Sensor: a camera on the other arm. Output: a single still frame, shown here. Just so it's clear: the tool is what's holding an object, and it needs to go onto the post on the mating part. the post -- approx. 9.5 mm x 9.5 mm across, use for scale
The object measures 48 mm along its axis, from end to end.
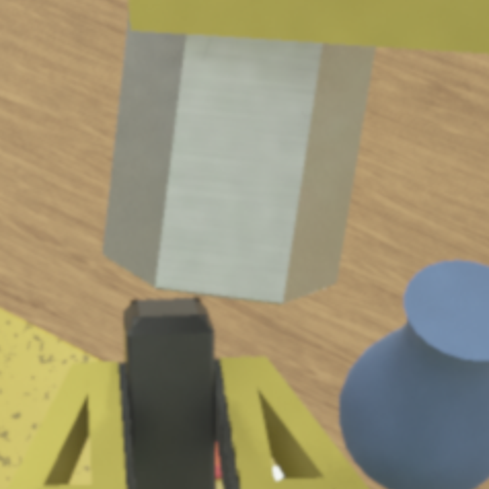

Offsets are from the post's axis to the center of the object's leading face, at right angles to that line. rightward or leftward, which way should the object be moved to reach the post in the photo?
leftward
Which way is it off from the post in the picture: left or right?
Right
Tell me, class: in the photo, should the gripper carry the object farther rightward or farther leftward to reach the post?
It should carry it farther leftward.
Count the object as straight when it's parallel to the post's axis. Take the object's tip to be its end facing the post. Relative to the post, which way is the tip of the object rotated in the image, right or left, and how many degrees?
Left, 8 degrees
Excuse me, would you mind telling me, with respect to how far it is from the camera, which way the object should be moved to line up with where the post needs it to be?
Farther from the camera
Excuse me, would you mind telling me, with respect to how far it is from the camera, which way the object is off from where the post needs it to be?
Too near the camera
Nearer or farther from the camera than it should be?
nearer
